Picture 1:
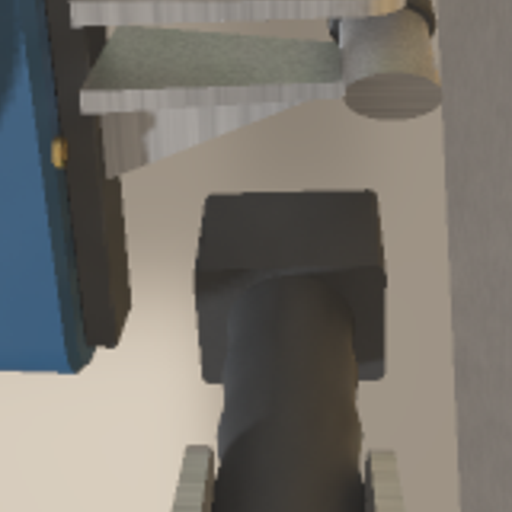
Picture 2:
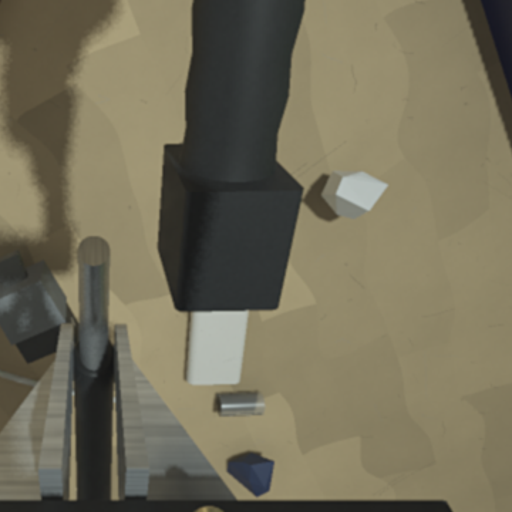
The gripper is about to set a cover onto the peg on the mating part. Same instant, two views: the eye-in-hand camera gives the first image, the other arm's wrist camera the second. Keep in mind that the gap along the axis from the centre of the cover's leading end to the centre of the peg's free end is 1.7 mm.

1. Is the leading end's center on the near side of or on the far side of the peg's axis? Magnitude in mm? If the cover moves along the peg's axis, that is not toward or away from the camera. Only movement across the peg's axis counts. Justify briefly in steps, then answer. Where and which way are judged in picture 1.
Picture 1: leading end at [292, 245], peg at [393, 96]
Picture 2: leading end at [212, 275], peg at [93, 249]
Let g be the gap along the axis, d the offset away from picture 1's camera, and s the offset to the right in picture 1
s ≈ -15.0 mm
In picture 1 it looks 18.4 mm out along the axis: 0.39 g + 0.92 d + 0.11 s = 18.4
In picture 2 it looks -4.8 mm out along the axis: 0.88 g + 0.03 d + 0.47 s = -4.8
Solving: g = 1.8 mm, d = 21.0 mm
Answer: 21.0 mm to the far side
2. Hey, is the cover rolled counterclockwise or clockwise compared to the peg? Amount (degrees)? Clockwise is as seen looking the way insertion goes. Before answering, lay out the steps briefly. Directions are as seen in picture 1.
Across its leading end, its midline runs from [208, 248] to [377, 243]
Matched to the peg, that would run from [208, 245] to [377, 246]
So it's rolled about 2° counterclockwise
Answer: 2 deg counterclockwise
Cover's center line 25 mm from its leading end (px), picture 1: [291, 342]
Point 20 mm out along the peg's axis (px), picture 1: [402, 161]
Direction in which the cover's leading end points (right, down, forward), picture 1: [0.02, -0.56, 0.83]
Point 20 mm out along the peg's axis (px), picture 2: [93, 157]
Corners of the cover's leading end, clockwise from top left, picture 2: [156, 246], [241, 244], [280, 311], [175, 313]
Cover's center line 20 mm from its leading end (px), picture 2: [225, 172]
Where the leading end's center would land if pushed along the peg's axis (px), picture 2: [210, 283]
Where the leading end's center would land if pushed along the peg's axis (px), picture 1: [292, 240]
